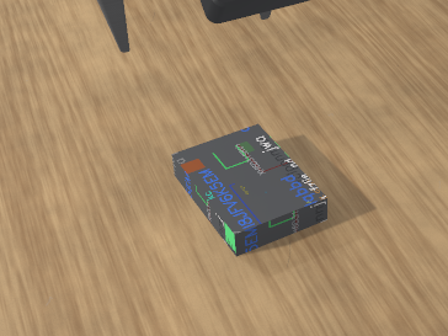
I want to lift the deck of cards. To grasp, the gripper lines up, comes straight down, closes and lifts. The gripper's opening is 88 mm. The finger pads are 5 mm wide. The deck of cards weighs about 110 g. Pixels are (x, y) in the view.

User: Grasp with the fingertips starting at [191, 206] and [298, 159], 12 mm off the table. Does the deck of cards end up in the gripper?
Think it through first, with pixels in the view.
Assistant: Way in: clear.
The fingers overlap it by 8 mm from their tips.
Width at the pads: 70 mm
Once gripped, the pads press on it about 5° from head-on.
Weight: about 110 g
Center of mass: [247, 186], 2 mm horizontally from the middle of where it's gripped
The pads can hold that.
Answer: Yes.
